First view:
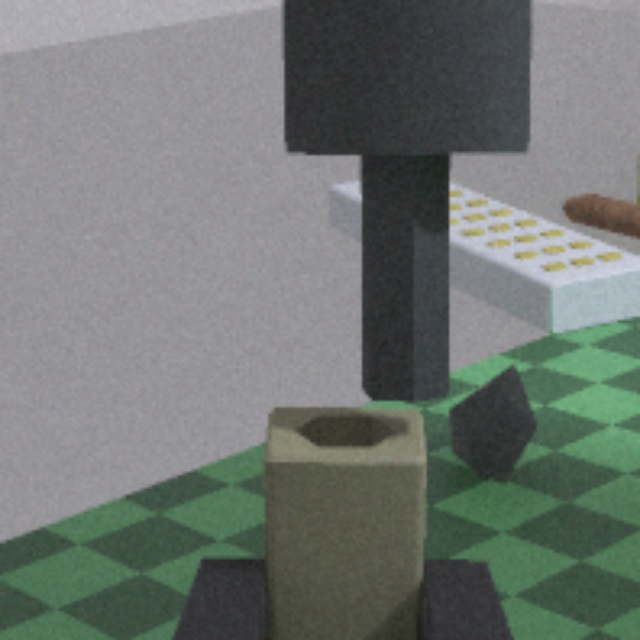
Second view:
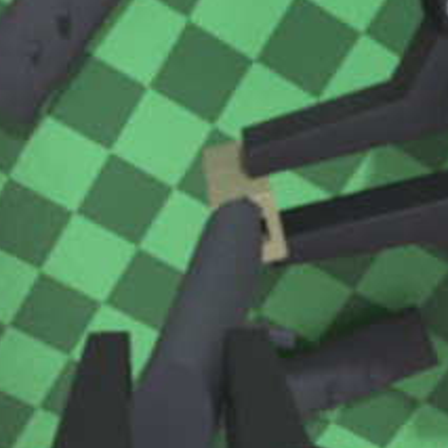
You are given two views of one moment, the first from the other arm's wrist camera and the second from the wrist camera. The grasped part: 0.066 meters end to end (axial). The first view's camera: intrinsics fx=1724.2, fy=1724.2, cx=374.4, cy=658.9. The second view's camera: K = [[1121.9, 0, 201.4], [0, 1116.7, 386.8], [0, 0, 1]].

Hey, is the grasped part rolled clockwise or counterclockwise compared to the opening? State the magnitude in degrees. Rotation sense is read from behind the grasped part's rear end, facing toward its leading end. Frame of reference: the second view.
21 degrees clockwise

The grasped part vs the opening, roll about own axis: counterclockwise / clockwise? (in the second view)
Clockwise

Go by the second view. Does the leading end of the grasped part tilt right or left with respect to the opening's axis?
Right

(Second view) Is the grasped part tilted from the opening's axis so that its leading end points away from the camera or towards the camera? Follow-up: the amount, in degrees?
2 degrees towards

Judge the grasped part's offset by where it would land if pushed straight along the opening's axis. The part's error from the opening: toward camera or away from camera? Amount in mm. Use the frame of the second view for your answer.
Toward camera, 4.4 mm.

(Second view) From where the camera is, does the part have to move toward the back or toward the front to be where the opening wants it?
back
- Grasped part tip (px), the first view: (405,395)
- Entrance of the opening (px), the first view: (345,431)
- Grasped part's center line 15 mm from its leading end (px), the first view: (405,186)
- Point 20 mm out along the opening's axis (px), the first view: (347,160)
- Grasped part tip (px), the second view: (244,214)
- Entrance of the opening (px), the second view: (248,233)
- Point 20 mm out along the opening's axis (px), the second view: (257,276)
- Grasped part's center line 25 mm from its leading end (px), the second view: (222,277)
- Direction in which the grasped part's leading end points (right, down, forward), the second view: [0.16, -0.50, 0.85]
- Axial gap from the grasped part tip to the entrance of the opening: 2.9 mm
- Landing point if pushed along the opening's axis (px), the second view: (243,208)
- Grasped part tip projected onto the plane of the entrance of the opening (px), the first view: (404,432)
